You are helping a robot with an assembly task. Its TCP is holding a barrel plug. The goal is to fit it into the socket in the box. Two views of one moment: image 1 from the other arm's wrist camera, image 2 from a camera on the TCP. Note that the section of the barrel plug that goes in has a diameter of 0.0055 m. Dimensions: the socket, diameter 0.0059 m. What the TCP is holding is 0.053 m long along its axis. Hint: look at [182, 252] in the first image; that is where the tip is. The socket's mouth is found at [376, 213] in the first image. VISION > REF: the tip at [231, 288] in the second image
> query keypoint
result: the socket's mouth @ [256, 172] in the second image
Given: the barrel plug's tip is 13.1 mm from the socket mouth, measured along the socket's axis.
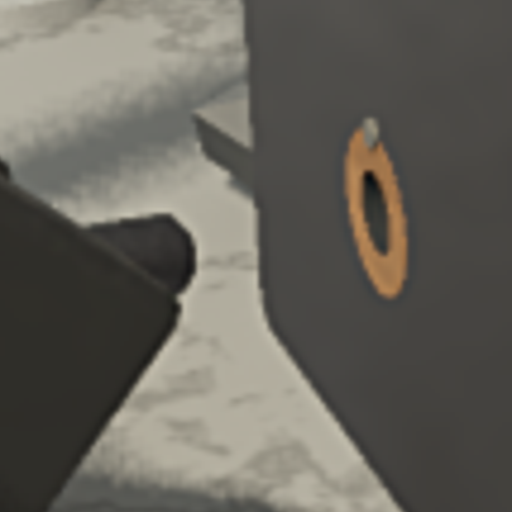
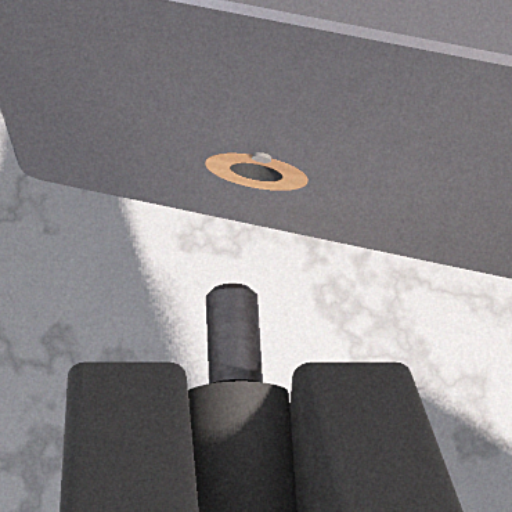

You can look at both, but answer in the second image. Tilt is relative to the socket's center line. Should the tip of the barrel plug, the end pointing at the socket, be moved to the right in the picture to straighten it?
Yes

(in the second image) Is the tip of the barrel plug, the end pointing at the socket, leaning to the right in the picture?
No

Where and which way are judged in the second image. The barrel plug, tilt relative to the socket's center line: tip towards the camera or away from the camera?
away

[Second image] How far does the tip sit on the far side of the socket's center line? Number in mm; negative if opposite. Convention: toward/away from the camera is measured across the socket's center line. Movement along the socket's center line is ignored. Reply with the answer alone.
0.5
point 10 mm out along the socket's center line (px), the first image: [229, 239]
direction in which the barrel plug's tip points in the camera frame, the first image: [0.81, -0.17, 0.56]
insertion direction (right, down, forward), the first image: [0.92, -0.19, 0.34]
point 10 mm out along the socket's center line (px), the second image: [239, 260]
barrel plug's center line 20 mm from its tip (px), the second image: [240, 486]
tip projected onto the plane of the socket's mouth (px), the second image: [252, 172]
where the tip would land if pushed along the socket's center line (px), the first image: [374, 217]

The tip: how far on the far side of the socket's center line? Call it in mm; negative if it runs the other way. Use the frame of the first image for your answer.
0.5
